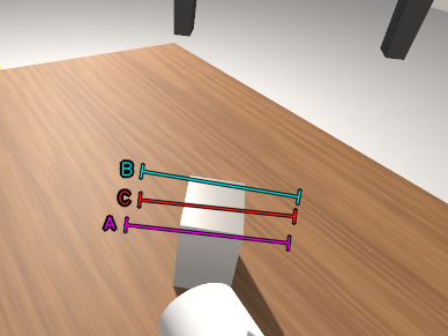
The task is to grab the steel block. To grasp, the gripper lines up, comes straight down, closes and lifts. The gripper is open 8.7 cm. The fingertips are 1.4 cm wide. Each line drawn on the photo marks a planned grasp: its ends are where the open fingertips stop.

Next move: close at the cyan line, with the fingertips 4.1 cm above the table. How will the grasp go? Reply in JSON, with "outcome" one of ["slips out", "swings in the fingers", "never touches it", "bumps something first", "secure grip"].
{"outcome": "secure grip"}
